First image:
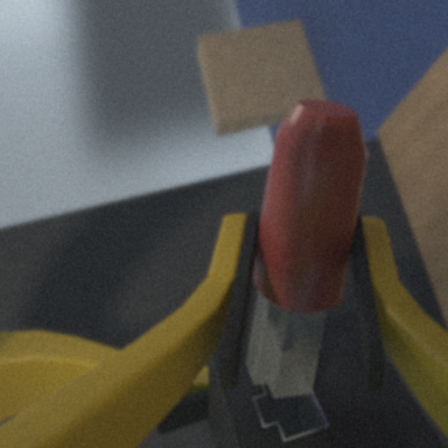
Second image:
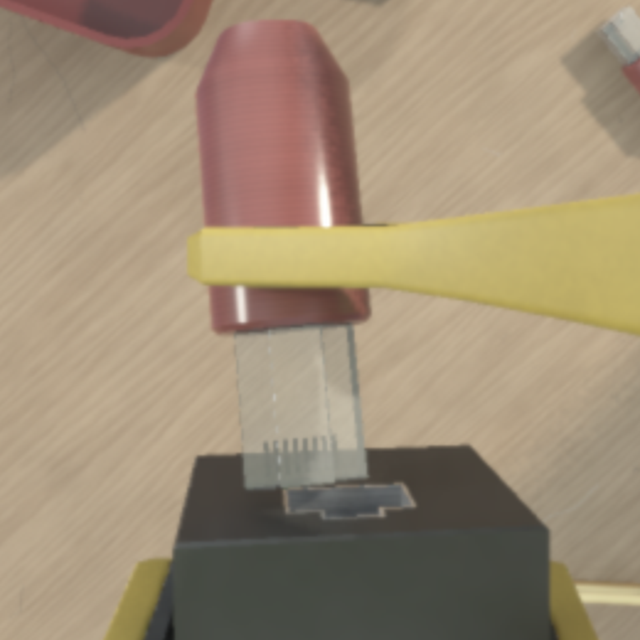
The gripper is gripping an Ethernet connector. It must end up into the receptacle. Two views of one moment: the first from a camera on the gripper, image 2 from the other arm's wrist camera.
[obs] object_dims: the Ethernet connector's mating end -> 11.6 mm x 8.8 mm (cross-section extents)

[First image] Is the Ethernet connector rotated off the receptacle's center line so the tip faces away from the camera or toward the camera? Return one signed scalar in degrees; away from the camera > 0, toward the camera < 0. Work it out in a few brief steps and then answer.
If it were straight, the Ethernet connector would be seen about 48° from end-on
It's seen about 55° from end-on
Its tail end leans 55 - 48 = 7° away from the camera, so its tip points toward the camera
Answer: -7
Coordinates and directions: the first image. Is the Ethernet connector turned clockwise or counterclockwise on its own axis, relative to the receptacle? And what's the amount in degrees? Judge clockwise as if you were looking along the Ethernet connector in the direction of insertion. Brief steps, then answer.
Across its tip, its midline runs from [255, 374] to [303, 369]
Matched to the receptacle, that would run from [255, 374] to [304, 369]
So it's rolled about 1° counterclockwise
Answer: counterclockwise, 1°
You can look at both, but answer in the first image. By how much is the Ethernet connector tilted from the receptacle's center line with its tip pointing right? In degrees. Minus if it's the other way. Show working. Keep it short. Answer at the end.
Tip at [280, 372]
30 mm back along its center line: [311, 199]
If it were straight, that would be at [282, 207]
The difference has a component of 28.4 px right
At about 6.11 px/mm, that's 28.4 / 6.11 = 4.6 mm
Its tail end leans asin(4.6 / 30) = 9° that way, so its tip points left
Answer: -9
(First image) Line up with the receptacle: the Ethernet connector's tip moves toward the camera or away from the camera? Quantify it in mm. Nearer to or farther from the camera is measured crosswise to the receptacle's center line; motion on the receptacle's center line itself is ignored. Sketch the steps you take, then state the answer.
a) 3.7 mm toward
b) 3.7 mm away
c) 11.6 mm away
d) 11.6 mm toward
The first image: tip at [280, 372], receptacle at [292, 401]
The second image: tip at [305, 481], receptacle at [347, 498]
Let g be the gap along the axis, d the offset away from the first image's camera, and s the offset to the right in the first image
s ≈ -2.2 mm
In the first image it looks 4.1 mm out along the axis: 0.72 g + 0.7 d + 0.01 s = 4.1
In the second image it looks -4.2 mm across the axis (right is positive): -0.97 d + 0.26 s = -4.2
Solving: g = 2.1 mm, d = 3.7 mm
Answer: a
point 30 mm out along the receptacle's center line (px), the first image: [296, 232]
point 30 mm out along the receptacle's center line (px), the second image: [343, 196]
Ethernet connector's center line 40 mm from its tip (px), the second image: [272, 90]
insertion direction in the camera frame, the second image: [0.01, 1.00, 0.03]
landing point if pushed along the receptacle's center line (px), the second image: [305, 502]
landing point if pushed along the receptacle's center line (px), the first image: [280, 382]
